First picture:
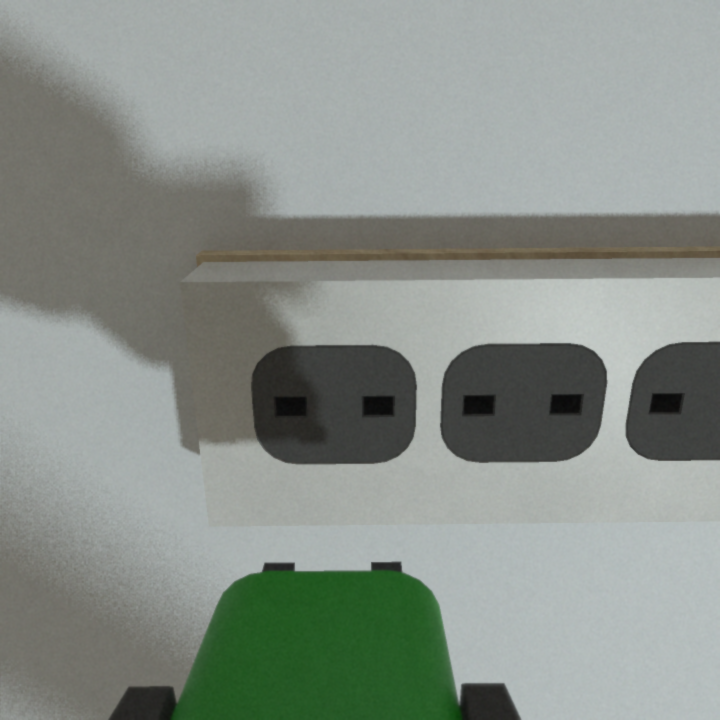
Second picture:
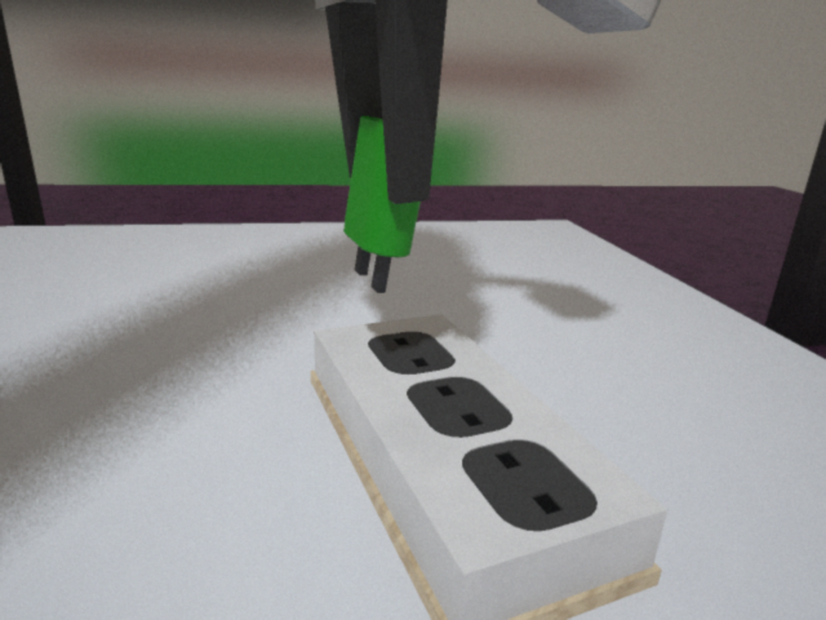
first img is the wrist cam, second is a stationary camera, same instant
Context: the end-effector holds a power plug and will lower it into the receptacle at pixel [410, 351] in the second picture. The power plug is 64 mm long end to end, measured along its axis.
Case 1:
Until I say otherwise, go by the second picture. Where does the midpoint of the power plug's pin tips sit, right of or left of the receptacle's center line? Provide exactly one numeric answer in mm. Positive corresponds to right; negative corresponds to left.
-18.8
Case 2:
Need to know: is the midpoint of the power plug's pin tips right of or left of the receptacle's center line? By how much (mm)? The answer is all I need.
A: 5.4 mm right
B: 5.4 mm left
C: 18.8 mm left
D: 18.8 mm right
C
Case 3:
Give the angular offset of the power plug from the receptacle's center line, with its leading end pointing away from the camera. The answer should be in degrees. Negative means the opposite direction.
-4
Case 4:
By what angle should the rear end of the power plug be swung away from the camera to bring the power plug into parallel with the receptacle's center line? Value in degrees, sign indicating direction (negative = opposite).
-4
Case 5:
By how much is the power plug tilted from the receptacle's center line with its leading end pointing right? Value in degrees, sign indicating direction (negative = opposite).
-8
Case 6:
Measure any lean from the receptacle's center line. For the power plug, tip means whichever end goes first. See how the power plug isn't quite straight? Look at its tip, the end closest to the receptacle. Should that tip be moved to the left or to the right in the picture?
Right
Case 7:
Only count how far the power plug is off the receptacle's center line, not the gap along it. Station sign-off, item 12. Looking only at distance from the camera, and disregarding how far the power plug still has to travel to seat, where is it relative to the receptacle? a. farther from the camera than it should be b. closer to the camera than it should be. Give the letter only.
b
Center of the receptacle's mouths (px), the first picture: (334, 406)
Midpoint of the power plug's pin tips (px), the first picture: (333, 569)
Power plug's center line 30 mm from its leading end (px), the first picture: (323, 672)
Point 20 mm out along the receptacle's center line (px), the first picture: (330, 446)
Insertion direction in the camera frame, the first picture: [-0.01, -0.36, 0.93]
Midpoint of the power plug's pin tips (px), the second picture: (368, 281)
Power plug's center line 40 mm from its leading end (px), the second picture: (385, 185)
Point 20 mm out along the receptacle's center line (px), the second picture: (412, 310)
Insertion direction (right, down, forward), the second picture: [-0.04, 0.92, 0.38]
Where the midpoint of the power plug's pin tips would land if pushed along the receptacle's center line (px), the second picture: (367, 358)
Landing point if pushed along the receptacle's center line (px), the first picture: (339, 477)
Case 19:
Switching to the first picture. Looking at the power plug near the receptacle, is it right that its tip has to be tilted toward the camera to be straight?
Yes
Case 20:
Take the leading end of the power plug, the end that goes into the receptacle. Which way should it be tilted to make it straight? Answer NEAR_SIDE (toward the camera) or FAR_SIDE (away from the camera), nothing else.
NEAR_SIDE
